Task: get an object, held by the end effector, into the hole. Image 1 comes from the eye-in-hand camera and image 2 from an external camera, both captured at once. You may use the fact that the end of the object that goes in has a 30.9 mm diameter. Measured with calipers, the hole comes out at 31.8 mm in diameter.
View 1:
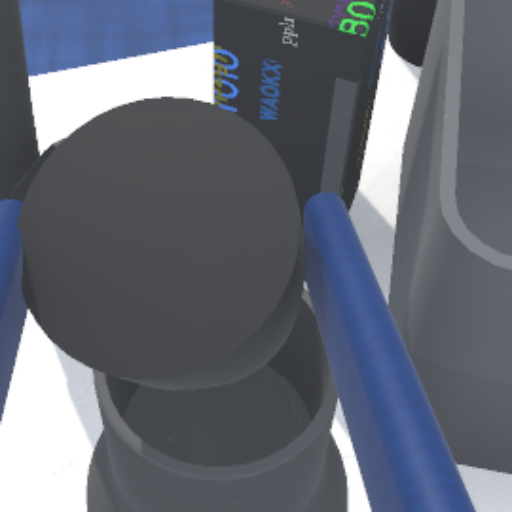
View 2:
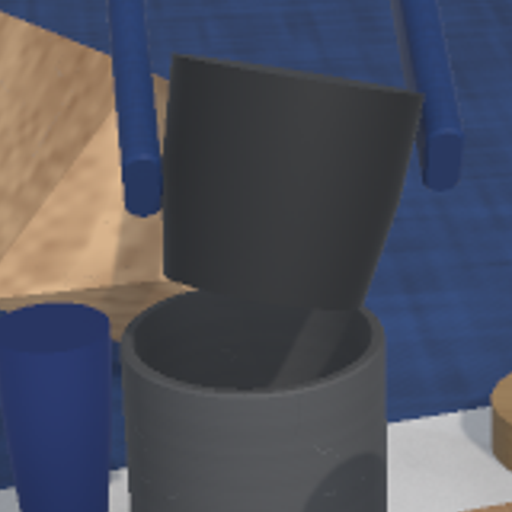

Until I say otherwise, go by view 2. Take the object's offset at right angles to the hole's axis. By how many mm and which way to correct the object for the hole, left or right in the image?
1.6 mm left
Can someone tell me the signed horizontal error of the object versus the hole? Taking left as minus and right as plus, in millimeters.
+1.6 mm
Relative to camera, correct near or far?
Far
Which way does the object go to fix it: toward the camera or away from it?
Away from the camera, 5.3 mm.
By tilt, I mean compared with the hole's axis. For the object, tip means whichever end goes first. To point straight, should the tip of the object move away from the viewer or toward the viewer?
away
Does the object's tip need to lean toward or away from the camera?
It needs to lean away from the camera.
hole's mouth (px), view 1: [216, 357]
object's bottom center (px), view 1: [205, 291]
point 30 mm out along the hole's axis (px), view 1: [216, 236]
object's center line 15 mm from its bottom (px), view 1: [180, 262]
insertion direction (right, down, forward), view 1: [0.04, 0.62, 0.78]
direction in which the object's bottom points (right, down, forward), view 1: [0.24, 0.35, 0.90]
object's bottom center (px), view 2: [262, 290]
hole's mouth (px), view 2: [252, 335]
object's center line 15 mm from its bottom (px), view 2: [281, 175]
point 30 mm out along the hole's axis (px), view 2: [244, 122]
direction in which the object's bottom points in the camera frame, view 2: [-0.16, 0.98, 0.12]
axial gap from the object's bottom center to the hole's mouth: 9.0 mm
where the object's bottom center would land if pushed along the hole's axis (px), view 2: [265, 352]
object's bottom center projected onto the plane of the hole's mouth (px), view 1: [206, 323]
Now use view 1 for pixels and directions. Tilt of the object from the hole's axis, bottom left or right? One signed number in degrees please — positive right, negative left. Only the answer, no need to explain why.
+11.8
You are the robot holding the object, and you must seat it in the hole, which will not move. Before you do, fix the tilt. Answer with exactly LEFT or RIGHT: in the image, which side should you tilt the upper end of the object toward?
RIGHT
